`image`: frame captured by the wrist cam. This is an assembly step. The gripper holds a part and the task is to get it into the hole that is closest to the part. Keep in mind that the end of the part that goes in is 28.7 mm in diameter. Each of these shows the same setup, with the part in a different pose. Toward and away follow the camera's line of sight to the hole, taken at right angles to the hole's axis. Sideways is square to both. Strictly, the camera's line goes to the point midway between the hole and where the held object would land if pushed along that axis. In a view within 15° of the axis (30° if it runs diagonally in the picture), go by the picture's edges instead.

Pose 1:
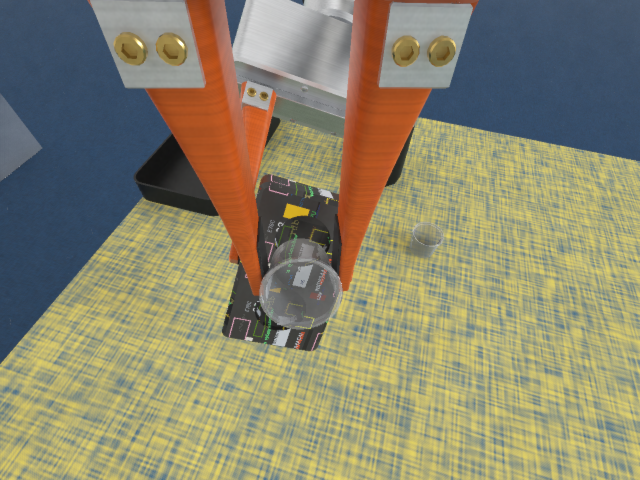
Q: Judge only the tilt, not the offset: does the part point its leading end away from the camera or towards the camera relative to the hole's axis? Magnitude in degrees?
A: 0°
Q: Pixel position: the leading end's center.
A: (300, 264)
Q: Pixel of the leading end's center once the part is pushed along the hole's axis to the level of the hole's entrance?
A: (297, 241)

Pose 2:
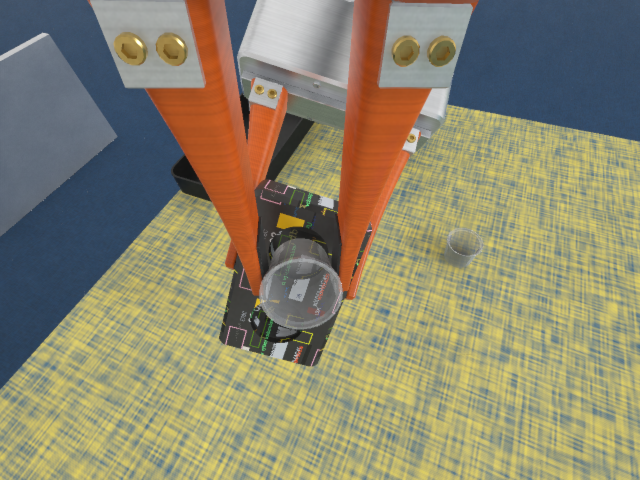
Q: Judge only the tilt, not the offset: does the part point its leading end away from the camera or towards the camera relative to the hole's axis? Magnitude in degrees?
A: 3° away
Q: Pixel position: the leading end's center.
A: (300, 264)
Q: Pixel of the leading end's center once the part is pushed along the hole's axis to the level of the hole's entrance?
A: (302, 252)

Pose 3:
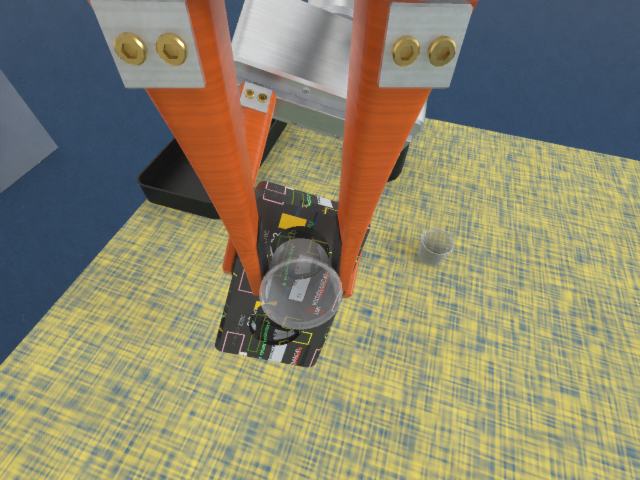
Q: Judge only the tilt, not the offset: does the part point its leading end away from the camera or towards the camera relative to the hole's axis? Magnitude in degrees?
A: 0°
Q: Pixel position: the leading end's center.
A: (300, 264)
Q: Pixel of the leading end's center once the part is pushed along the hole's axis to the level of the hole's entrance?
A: (299, 251)

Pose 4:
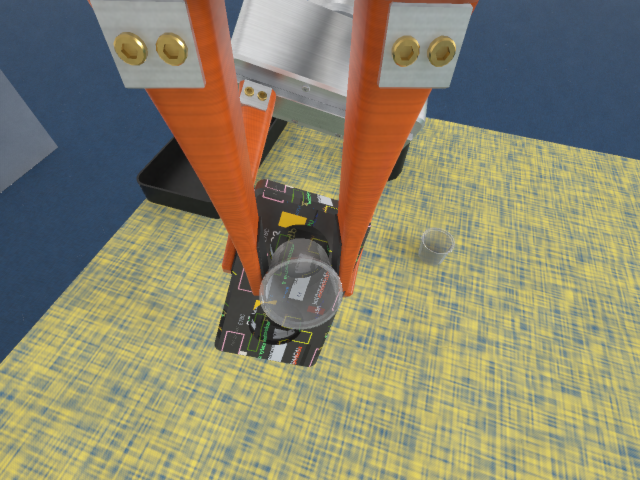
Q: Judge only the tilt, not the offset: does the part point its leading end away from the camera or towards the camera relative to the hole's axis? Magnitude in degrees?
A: 0°
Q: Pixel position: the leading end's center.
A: (300, 264)
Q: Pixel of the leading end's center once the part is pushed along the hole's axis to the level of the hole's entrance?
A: (299, 252)

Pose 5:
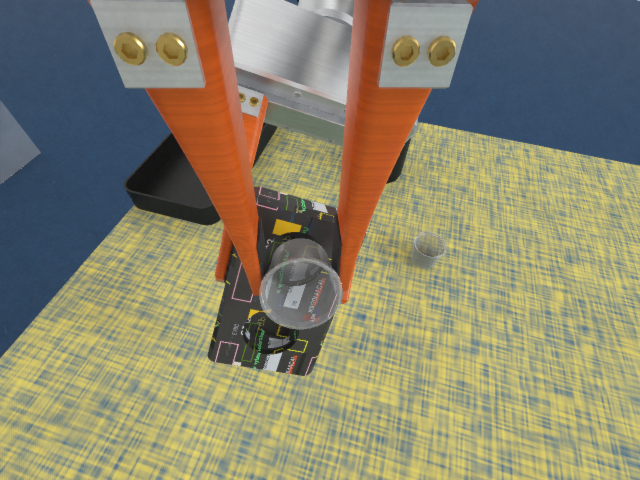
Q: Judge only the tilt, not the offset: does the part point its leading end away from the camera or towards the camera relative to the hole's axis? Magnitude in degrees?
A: 0°
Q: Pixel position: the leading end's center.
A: (300, 264)
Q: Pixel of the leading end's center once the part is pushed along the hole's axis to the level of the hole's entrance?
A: (299, 255)

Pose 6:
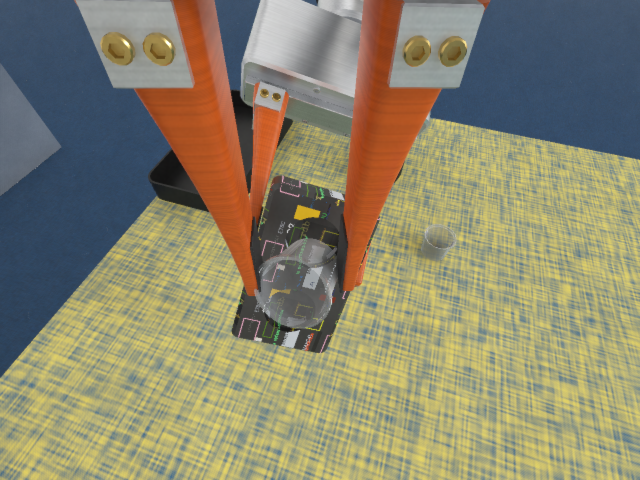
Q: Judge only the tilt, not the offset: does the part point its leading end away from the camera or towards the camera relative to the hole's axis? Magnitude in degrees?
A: 3° away
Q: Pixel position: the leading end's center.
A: (311, 264)
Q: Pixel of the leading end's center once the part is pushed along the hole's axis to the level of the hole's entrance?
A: (309, 242)

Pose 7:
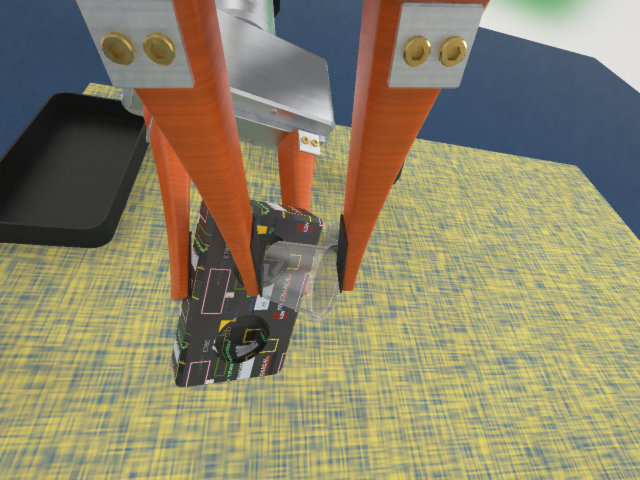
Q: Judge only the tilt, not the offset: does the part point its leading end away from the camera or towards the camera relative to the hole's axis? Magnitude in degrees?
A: 20° towards
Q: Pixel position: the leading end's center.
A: (275, 270)
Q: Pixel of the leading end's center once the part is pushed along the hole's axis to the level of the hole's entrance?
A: (261, 254)
